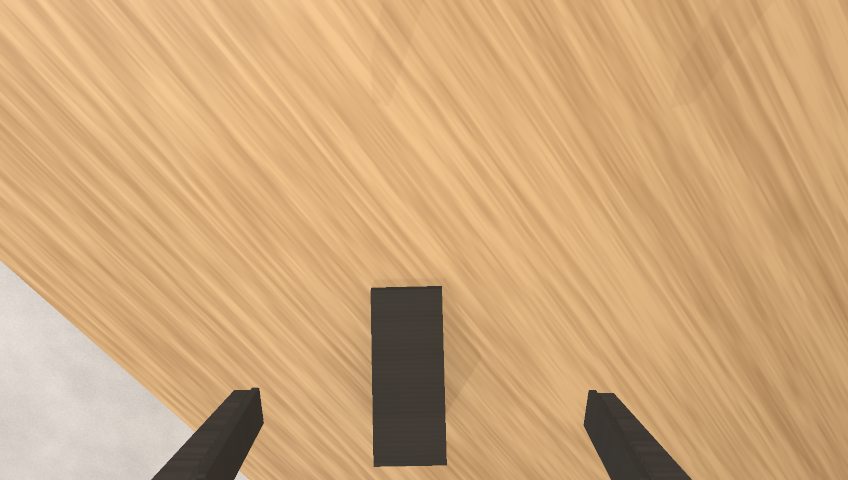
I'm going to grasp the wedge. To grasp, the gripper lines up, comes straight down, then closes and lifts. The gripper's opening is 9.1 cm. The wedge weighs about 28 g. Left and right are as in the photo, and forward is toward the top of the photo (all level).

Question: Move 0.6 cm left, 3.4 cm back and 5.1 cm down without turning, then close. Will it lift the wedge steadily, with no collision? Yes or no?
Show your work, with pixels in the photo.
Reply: Open fingertips: (303, 391) and (517, 392)
Their height above the table: 1.3 cm
Way in: clear.
The fingers overlap it by 0.9 cm from their tips.
Width at the pads: 2.9 cm
Once gripped, the pads press on it head-on.
Weight: about 28 g
Center of mass: (409, 386), 0.1 cm horizontally from the middle of where it's gripped
The pads can hold that.
Answer: Yes

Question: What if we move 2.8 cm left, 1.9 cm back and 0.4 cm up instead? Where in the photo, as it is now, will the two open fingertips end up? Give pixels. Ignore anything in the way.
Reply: (167, 472) and (486, 474)

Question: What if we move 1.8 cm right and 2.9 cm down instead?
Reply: (345, 348) and (607, 350)
